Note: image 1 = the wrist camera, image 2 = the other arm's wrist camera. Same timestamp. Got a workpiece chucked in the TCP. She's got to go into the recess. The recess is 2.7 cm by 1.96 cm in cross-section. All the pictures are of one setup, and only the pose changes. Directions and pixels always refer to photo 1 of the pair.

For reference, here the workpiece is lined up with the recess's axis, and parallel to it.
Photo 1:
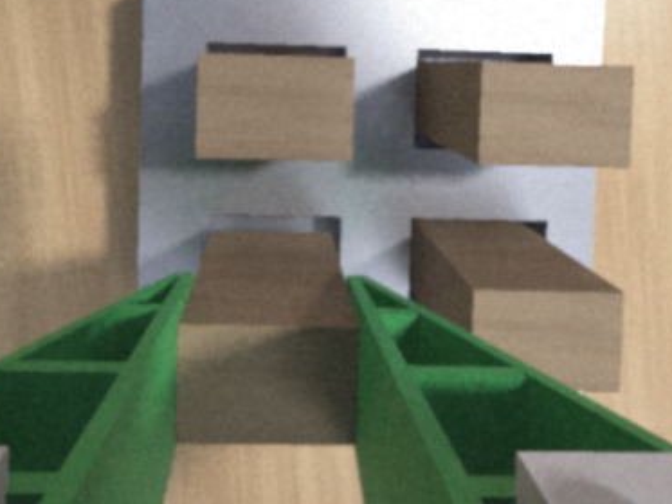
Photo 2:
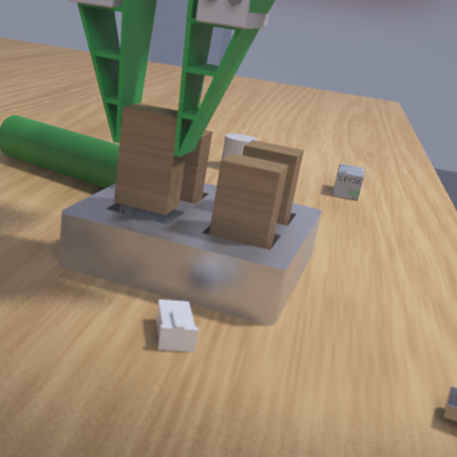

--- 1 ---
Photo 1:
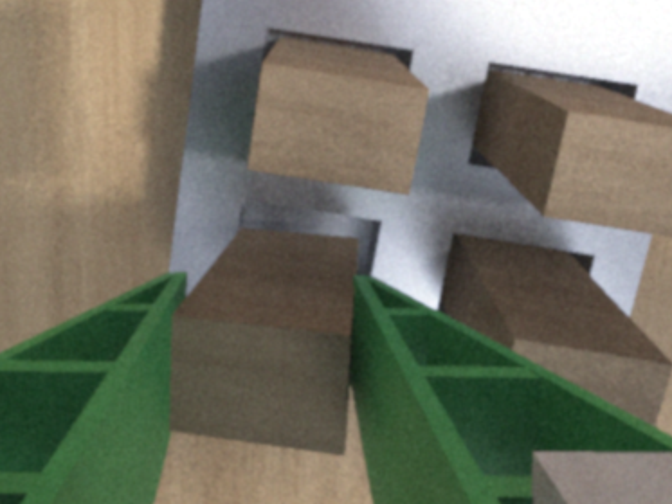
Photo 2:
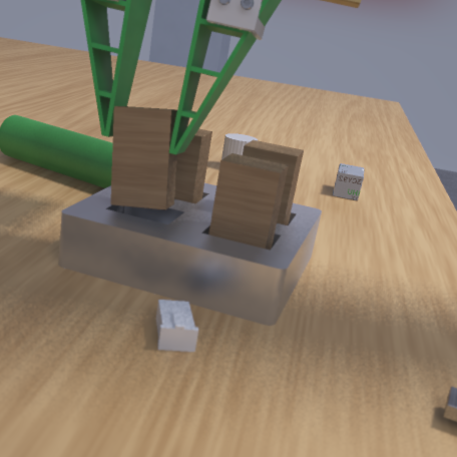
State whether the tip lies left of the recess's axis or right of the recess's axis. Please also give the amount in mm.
1.1 mm left
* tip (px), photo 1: (297, 271)

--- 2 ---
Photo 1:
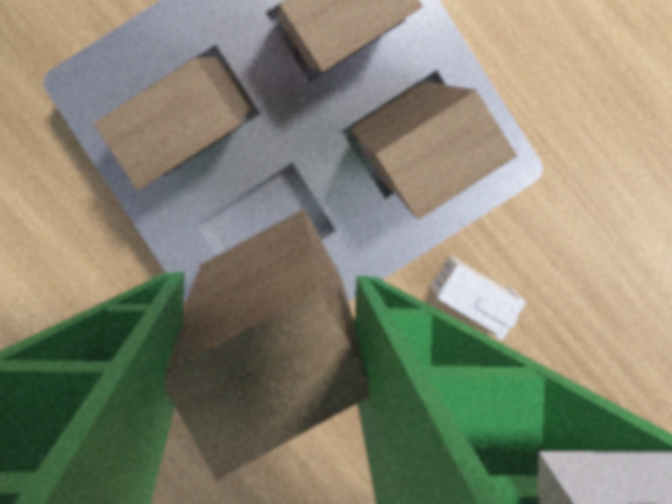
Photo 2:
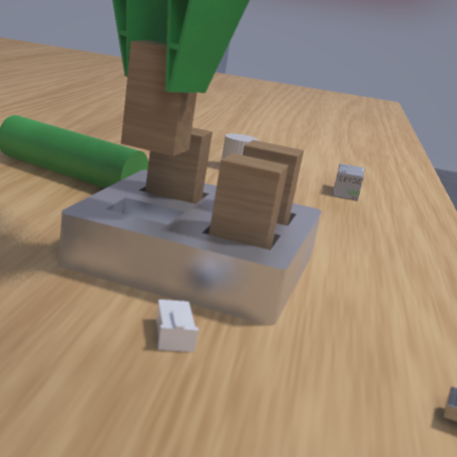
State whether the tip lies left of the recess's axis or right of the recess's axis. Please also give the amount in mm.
1.3 mm right
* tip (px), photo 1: (270, 270)

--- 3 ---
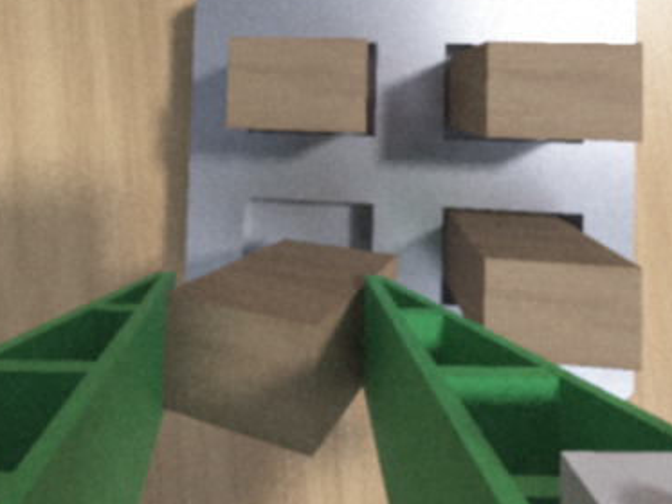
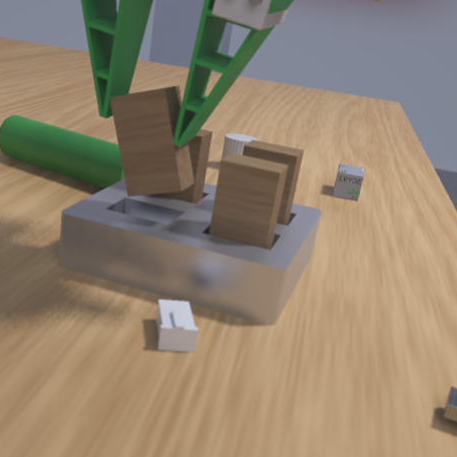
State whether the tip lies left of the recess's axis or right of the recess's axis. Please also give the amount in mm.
7.6 mm right
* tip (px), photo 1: (337, 287)

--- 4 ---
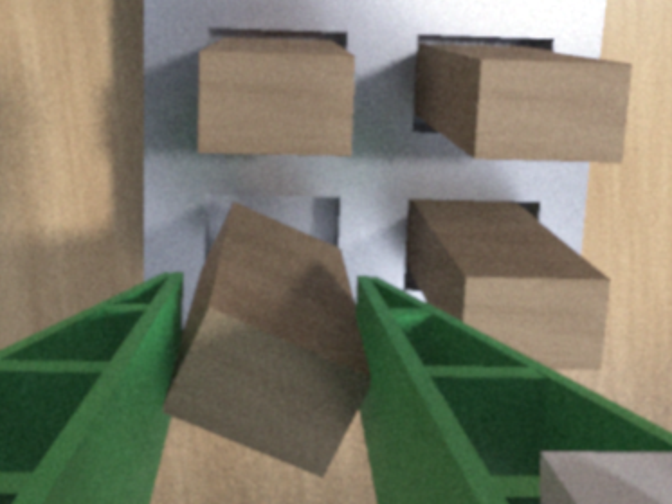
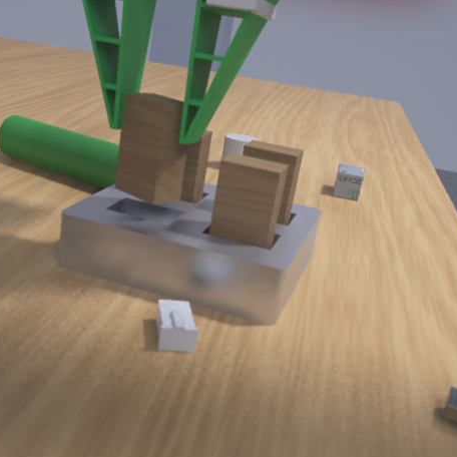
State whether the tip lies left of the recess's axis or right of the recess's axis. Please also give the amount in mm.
0.1 mm left
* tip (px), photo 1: (270, 259)
